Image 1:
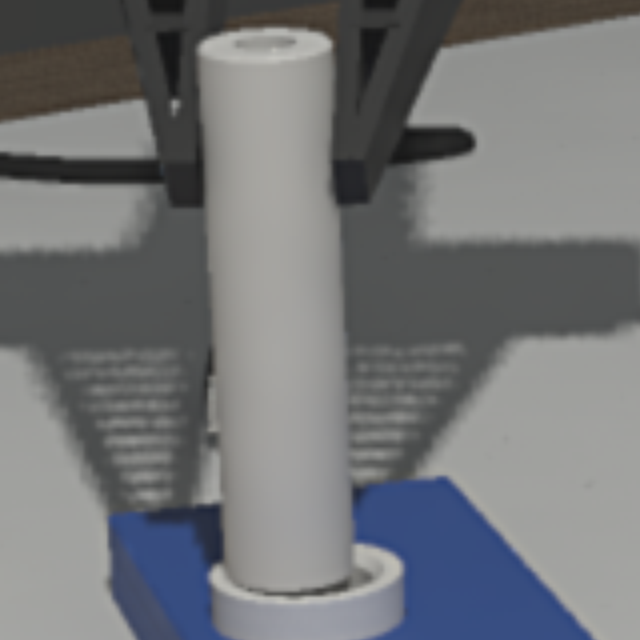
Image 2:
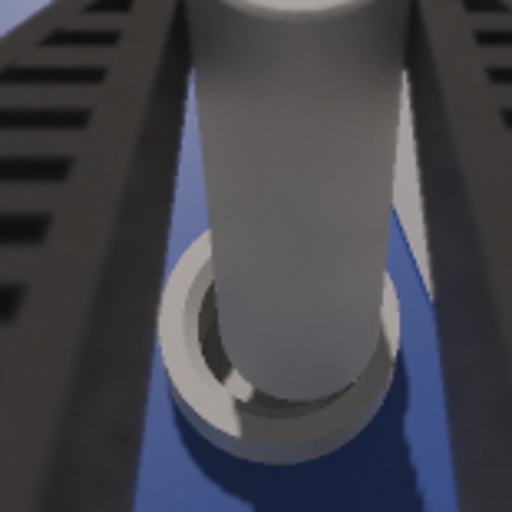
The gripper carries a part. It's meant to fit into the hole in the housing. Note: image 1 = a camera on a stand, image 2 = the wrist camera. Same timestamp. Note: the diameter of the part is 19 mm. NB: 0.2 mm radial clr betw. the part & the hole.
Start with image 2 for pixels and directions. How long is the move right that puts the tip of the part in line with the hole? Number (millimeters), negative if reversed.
-2.4
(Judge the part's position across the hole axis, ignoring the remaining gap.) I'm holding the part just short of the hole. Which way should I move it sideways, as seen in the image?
Left.
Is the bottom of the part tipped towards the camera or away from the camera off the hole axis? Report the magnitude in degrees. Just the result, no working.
Towards, 1.2 deg
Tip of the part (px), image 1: (290, 569)
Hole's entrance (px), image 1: (306, 571)
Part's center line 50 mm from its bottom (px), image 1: (274, 239)
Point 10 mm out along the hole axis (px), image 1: (302, 506)
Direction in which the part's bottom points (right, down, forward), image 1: [0.04, 0.94, 0.35]
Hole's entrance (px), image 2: (279, 319)
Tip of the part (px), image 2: (299, 318)
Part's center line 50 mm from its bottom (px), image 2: (298, 99)
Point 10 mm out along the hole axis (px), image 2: (279, 285)
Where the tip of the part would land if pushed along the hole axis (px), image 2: (299, 320)
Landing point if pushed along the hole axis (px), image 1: (290, 571)
